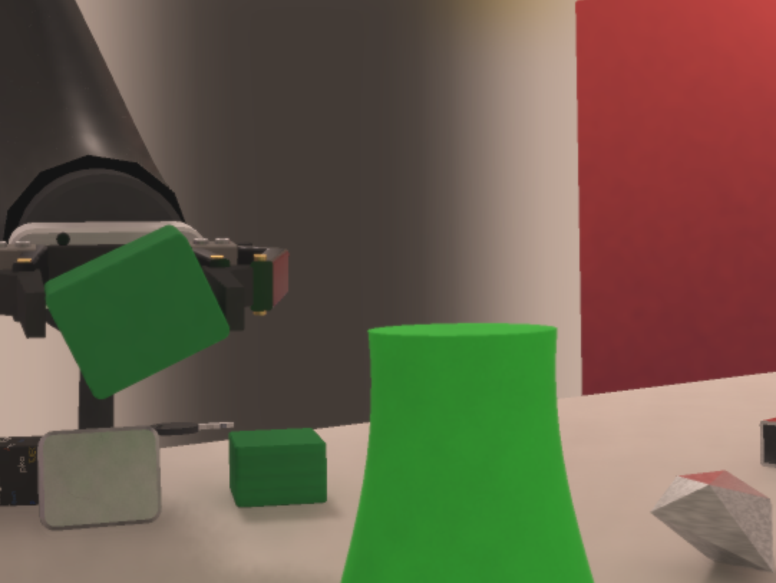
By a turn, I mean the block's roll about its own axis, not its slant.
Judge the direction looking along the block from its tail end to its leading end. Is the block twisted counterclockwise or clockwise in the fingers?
Clockwise
